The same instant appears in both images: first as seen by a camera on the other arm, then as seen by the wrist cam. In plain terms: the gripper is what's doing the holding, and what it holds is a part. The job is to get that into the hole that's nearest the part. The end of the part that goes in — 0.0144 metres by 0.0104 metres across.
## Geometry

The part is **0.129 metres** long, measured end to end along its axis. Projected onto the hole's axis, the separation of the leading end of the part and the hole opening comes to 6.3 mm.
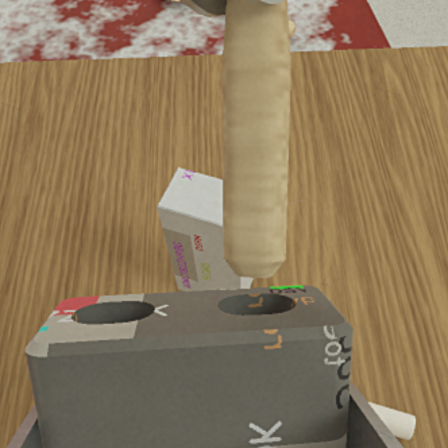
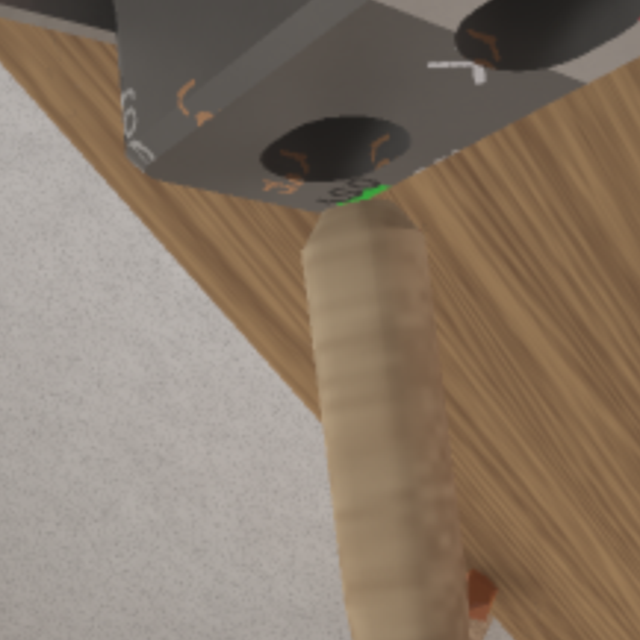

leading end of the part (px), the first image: x=254, y=274
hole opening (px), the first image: x=256, y=303
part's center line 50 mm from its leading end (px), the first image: x=256, y=34
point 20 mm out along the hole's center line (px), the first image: x=255, y=217
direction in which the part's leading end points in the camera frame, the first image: [0.00, 0.96, 0.28]
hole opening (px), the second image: x=335, y=151
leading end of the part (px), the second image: x=359, y=209
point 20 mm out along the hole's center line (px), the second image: x=351, y=327
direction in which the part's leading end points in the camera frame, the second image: [-0.12, -0.99, -0.01]
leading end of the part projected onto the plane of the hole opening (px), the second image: x=353, y=155
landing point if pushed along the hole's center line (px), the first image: x=254, y=300

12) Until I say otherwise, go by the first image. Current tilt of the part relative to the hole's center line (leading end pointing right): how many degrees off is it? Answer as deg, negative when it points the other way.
-1

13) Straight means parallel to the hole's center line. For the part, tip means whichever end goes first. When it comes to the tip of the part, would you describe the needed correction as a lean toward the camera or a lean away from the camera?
Away

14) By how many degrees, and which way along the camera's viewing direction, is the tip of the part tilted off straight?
4° toward the camera

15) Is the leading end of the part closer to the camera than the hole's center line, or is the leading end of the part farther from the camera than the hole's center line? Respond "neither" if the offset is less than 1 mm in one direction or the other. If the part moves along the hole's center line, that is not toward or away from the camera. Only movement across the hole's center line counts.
farther

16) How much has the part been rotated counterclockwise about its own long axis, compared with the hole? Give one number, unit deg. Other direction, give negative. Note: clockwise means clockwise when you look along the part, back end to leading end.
-21

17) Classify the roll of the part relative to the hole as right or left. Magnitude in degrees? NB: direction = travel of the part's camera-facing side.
left, 21°
